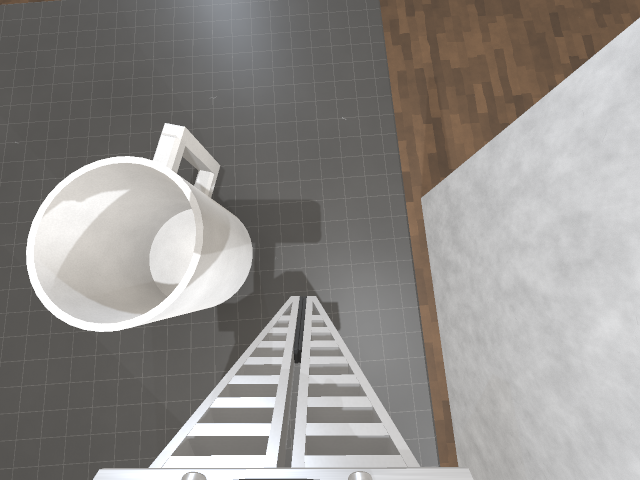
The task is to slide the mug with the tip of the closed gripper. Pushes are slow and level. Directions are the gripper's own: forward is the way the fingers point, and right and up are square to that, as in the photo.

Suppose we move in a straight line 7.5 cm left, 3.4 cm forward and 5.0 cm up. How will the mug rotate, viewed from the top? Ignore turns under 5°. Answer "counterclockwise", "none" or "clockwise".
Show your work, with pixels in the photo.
The push goes from [303, 302] to [165, 190].
In the photo, it goes mostly left.
The center of mass is at [177, 242]. Projected to the push's height, it's at [141, 232].
The push's line passes above the center of mass.
Pushing left, above the center of mass, turns it counterclockwise.
Answer: counterclockwise
